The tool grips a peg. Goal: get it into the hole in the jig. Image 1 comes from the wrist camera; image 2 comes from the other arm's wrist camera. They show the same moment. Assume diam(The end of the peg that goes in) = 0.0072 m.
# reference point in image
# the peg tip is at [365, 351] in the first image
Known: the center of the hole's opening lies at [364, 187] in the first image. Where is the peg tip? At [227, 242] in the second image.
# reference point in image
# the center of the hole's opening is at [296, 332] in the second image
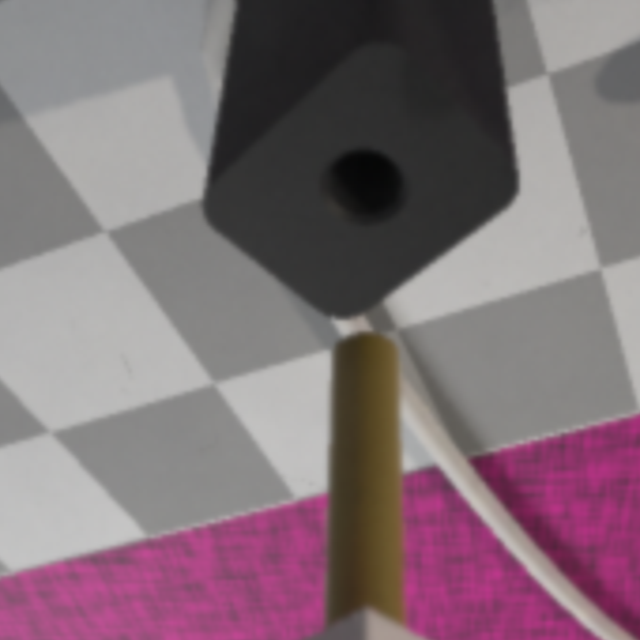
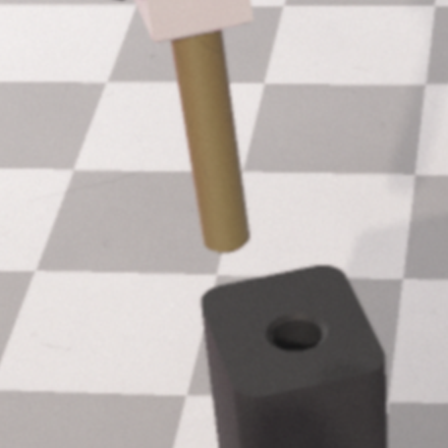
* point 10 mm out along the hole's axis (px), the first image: [364, 246]
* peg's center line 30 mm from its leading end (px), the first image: [364, 595]
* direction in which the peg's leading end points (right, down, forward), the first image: [-0.01, -0.82, 0.58]
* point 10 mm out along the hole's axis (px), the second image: [292, 278]
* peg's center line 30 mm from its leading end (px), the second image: [199, 57]
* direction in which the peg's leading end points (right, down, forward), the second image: [0.09, 0.72, 0.69]
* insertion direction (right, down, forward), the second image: [0.05, 0.71, 0.70]
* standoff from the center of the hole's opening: 13.3 mm
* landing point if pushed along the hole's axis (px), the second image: [234, 314]
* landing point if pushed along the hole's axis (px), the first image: [366, 270]
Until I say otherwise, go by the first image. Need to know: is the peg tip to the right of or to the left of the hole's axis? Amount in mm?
right, 0.2 mm
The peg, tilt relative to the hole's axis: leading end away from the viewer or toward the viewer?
toward
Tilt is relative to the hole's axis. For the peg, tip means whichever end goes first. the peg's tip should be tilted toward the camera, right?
no
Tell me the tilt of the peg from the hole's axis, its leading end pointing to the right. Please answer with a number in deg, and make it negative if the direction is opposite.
0
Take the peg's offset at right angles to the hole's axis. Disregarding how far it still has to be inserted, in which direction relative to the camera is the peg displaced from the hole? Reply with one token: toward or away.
away
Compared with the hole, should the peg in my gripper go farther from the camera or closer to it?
It should go closer to the camera.
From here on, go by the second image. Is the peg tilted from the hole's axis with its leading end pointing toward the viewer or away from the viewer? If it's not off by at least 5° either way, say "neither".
neither
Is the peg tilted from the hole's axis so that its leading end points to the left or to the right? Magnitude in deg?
right, 2°
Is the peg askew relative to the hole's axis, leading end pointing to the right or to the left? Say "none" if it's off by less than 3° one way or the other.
none
